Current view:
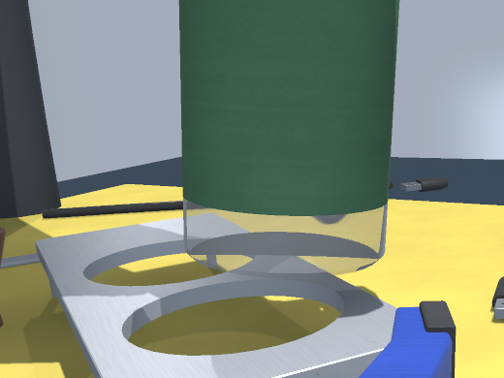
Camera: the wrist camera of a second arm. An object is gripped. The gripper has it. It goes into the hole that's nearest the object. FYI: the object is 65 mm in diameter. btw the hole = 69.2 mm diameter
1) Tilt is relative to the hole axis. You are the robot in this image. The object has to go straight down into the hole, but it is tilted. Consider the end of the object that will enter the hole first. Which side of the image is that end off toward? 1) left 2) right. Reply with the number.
1

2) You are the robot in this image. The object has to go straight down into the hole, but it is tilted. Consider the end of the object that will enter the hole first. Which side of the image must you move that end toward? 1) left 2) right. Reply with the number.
2

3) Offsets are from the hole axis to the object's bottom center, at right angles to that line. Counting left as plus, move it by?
18 mm

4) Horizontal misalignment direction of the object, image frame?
right

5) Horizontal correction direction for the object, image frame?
left

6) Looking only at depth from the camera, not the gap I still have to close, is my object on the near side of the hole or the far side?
It's on the far side.
